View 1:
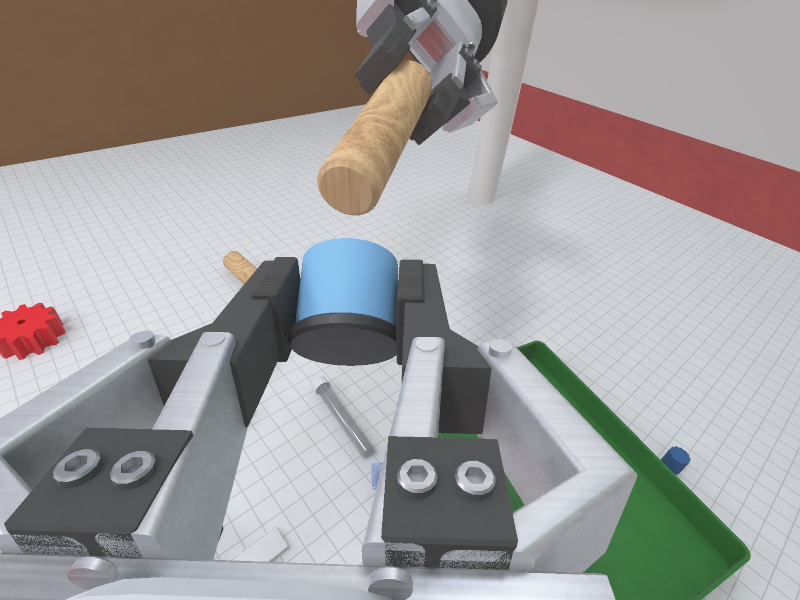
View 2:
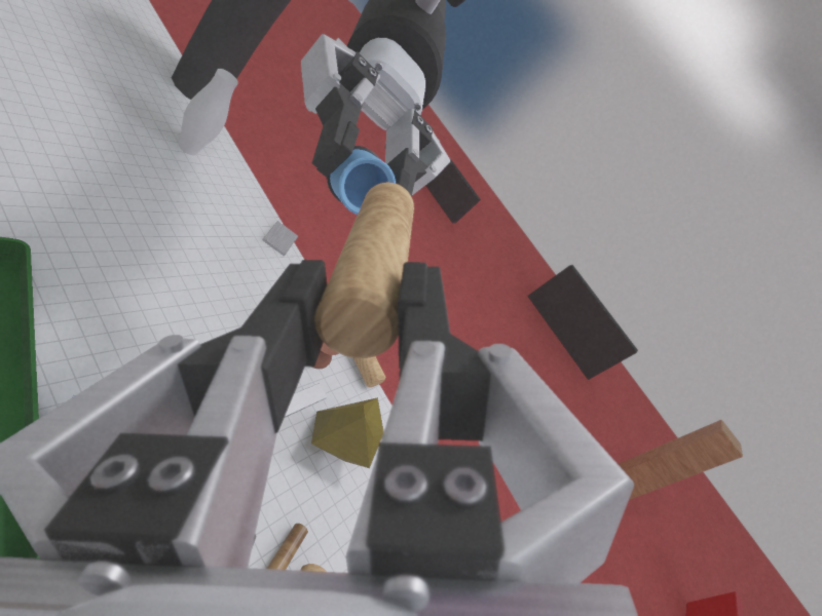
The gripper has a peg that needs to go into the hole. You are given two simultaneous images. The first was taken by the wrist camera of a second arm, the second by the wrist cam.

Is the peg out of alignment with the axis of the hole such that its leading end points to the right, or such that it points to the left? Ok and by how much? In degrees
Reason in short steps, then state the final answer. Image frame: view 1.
Leading end at (346,191)
50 mm back along its center line: (384,127)
If it were straight, that would be at (352,92)
The difference has a component of 34.2 px to the right
At about 2.46 px/mm, that's 34.2 / 2.46 = 13.9 mm
Its tail end leans asin(13.9 / 50) = 16° that way, so its leading end points to the left
Answer: 16° left
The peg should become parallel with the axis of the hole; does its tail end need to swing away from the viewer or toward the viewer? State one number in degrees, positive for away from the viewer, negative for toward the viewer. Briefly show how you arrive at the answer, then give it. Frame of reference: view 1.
Leading end at (346,191)
50 mm back along its center line: (384,127)
If it were straight, that would be at (352,92)
The difference has a component of 24.7 px away from the viewer
At about 2.02 px/mm, that's 24.7 / 2.02 = 12.2 mm
Its tail end leans asin(12.2 / 50) = 14° that way, so its leading end points toward the viewer
Answer: -14
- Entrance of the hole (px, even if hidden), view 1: (350,264)
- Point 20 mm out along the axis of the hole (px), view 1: (353,213)
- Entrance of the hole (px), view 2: (367,187)
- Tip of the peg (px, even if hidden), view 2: (389,206)
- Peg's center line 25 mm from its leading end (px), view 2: (383,226)
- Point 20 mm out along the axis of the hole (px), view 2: (378,197)
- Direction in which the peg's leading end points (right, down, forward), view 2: [0.04, -0.51, 0.86]
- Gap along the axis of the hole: 29.2 mm
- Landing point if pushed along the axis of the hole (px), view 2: (372,190)
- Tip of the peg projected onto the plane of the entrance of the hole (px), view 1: (341,263)
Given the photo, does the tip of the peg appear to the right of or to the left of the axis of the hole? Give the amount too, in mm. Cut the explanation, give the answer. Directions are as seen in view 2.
2.4 mm right
